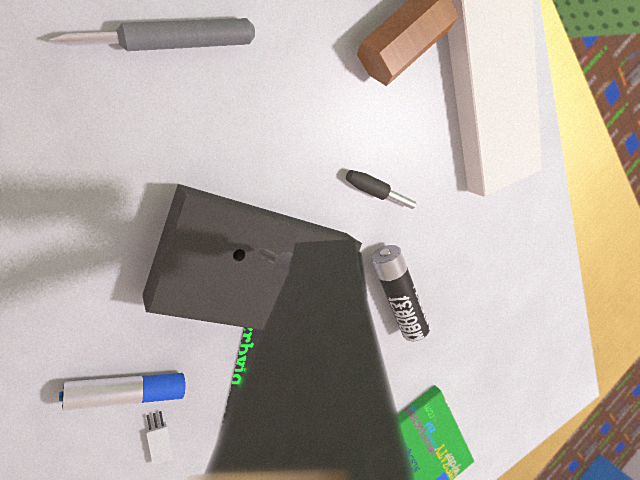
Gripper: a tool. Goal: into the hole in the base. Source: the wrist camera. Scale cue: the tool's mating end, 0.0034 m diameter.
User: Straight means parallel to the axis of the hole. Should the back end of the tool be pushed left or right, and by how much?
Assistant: Left, 6°
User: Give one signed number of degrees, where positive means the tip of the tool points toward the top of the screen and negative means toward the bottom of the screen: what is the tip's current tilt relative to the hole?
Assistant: -7
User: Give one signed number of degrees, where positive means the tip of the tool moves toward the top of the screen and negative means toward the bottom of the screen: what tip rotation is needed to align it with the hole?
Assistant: 7
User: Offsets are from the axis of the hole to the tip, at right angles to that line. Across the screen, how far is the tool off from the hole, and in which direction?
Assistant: 7.4 mm to the right
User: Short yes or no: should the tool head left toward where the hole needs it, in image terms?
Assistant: Yes
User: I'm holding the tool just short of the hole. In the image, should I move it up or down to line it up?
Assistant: down
